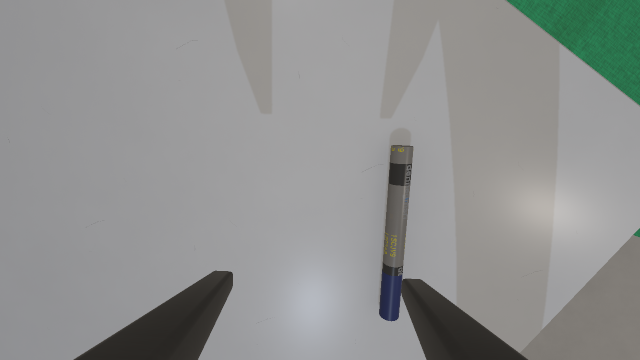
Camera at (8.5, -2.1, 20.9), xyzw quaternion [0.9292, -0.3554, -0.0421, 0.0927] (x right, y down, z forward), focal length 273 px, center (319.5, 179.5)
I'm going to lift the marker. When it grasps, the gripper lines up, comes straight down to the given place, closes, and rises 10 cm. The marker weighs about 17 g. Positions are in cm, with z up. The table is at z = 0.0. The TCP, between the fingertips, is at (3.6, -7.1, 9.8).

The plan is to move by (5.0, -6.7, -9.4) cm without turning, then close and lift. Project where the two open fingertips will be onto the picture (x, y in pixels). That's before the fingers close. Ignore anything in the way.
(375, 232) and (470, 236)

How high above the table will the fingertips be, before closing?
0.4 cm

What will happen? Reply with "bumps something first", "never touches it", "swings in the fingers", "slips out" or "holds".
holds
